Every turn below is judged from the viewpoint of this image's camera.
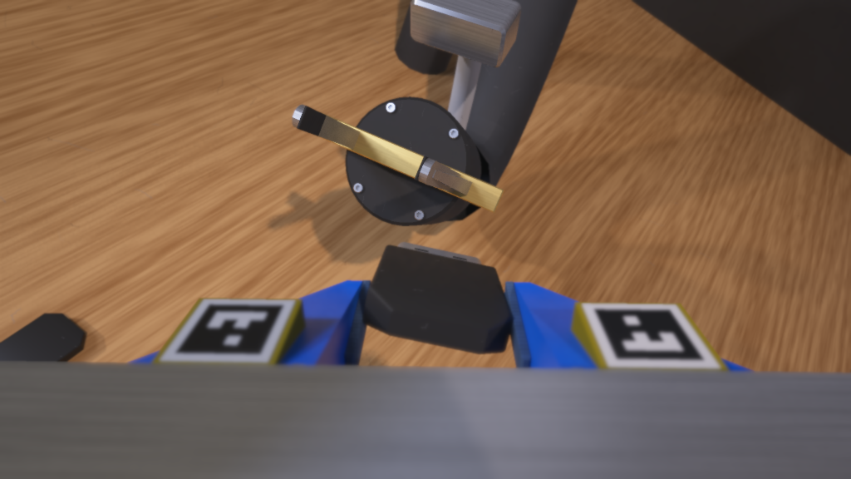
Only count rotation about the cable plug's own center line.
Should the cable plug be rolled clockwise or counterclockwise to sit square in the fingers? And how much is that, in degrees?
12.0 degrees counterclockwise
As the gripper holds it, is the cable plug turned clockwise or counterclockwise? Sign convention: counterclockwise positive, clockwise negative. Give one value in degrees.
-12.0
